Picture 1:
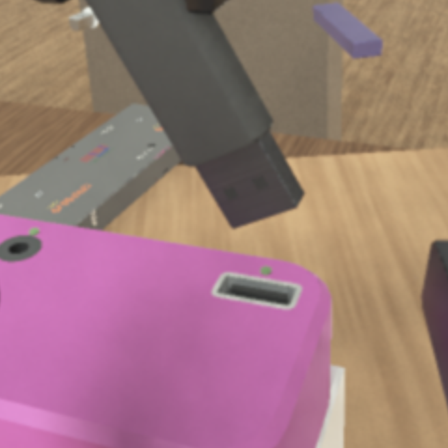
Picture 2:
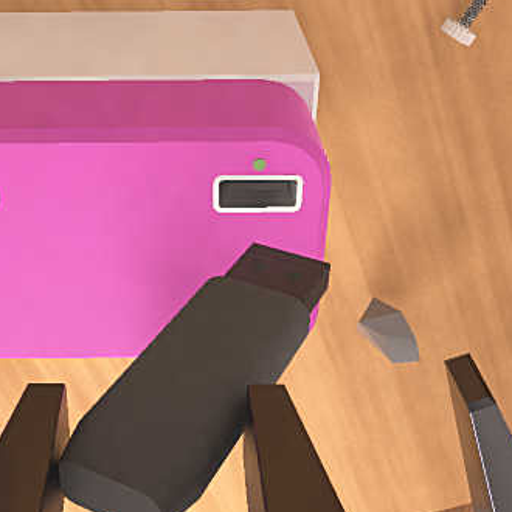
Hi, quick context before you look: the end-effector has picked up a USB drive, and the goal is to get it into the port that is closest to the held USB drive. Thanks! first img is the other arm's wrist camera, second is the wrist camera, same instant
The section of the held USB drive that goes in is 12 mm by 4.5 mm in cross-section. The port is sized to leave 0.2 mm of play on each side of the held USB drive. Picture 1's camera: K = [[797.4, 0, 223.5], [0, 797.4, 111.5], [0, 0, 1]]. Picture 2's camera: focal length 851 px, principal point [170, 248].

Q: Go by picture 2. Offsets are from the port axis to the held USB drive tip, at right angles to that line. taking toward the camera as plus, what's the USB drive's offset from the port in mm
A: -3.2 mm
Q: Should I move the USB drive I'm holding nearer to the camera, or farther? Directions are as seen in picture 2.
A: I should move it nearer.
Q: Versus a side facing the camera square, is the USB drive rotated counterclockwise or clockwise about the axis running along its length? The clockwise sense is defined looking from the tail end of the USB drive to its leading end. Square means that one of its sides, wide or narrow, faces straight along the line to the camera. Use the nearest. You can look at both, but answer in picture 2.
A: counterclockwise
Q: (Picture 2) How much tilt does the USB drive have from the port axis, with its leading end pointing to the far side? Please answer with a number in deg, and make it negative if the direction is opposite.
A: 8
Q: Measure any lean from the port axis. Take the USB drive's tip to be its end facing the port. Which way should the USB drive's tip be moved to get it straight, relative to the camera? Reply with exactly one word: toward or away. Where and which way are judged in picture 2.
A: toward
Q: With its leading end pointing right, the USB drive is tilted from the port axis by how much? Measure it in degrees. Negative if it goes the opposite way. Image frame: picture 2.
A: 27
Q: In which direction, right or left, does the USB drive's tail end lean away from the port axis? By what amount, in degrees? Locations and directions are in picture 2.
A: 27 degrees left
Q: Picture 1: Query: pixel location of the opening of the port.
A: [256, 290]
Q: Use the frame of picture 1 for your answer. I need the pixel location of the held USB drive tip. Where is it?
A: [268, 212]
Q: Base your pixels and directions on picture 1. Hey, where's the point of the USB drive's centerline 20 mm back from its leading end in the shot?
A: [203, 99]
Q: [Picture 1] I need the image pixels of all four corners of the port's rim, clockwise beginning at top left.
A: [226, 275], [297, 287], [289, 306], [215, 293]
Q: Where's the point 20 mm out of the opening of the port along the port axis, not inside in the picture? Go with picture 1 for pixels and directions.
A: [252, 184]
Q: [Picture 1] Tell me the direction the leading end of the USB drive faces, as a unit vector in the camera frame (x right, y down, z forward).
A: [0.49, 0.85, 0.21]
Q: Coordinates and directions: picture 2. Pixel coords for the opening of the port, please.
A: [257, 193]
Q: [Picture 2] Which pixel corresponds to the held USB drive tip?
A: [290, 264]
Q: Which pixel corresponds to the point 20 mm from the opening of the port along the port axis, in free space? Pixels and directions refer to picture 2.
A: [270, 261]
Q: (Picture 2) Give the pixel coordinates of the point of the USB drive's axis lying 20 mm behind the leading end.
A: [231, 339]
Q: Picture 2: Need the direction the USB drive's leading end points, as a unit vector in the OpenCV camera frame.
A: [0.48, -0.46, 0.75]
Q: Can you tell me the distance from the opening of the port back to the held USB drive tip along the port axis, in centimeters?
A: 1.71
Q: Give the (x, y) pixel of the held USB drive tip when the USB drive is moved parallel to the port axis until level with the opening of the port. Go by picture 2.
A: [277, 207]
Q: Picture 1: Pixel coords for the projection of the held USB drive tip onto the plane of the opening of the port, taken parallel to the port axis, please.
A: [271, 303]
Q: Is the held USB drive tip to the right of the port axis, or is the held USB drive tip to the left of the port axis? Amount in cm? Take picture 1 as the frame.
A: 0.23 cm right
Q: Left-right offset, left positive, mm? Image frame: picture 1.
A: -2.3 mm
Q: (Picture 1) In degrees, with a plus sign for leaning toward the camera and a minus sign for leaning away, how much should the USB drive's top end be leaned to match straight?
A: +10°
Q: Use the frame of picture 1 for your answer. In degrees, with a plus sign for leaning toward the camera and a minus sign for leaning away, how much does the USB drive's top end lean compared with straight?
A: -10°
